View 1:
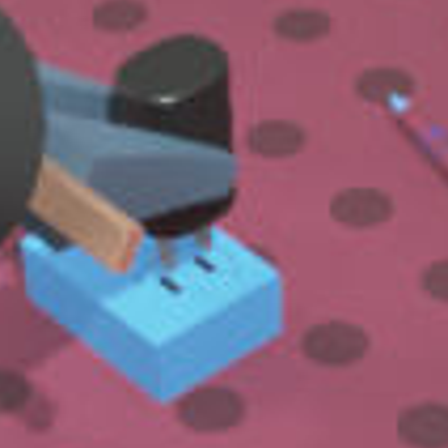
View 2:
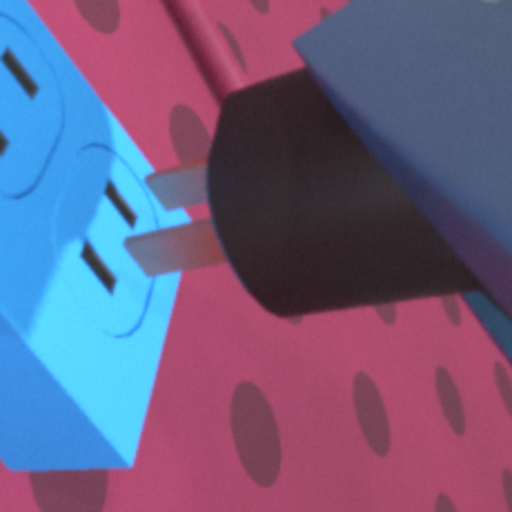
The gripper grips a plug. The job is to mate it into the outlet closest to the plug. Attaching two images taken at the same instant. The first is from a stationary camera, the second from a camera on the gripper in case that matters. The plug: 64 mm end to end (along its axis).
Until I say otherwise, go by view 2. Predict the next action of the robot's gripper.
It's lined up and straight, so slide it straight in.
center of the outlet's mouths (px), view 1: [187, 274]
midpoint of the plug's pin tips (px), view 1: [185, 257]
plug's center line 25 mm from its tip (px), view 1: [180, 185]
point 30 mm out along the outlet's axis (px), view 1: [181, 189]
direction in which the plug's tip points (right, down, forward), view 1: [0.05, 0.70, 0.71]
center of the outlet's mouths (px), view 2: [110, 234]
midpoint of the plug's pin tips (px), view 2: [144, 224]
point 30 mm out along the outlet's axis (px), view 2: [305, 186]
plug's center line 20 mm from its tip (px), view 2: [276, 192]
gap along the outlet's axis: 6.2 mm
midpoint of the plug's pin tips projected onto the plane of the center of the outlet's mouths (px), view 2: [108, 233]
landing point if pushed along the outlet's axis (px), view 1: [186, 274]
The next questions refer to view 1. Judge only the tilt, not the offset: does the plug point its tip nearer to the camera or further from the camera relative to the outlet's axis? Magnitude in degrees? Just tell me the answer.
0.4° further
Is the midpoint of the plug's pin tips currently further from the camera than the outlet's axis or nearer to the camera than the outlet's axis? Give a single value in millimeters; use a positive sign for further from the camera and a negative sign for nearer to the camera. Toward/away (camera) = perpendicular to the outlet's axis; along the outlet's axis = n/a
0.3
